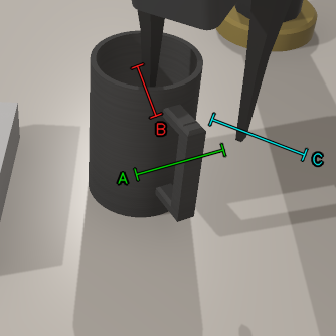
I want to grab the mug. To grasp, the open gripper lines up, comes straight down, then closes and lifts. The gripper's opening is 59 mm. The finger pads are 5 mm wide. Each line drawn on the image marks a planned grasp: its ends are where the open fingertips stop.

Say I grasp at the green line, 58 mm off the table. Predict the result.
It's held firmly, and lifts cleanly.
